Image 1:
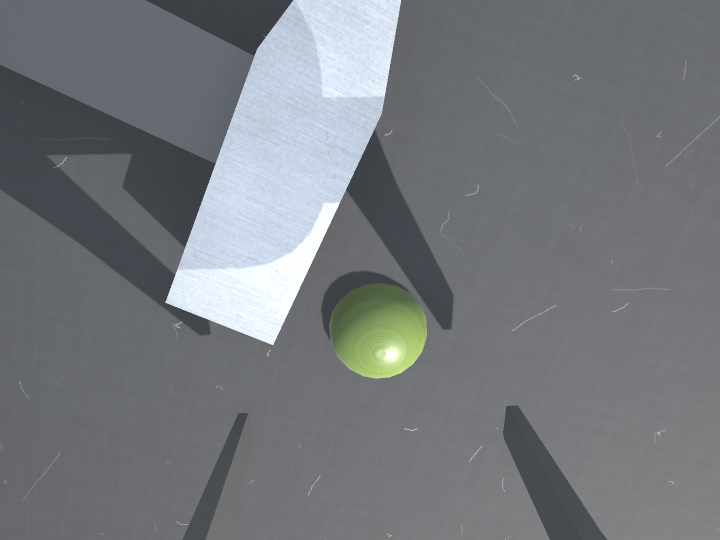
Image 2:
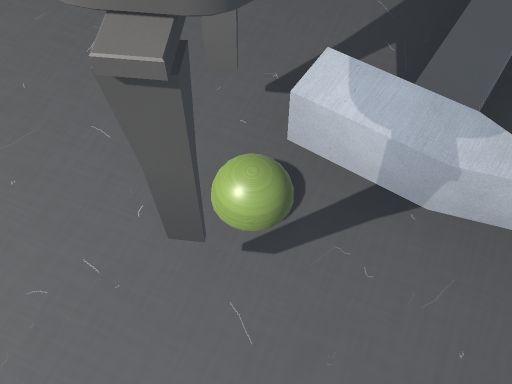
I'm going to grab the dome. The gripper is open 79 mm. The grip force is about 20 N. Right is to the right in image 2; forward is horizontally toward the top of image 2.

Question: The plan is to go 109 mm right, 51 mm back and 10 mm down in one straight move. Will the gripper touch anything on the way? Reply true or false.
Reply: true
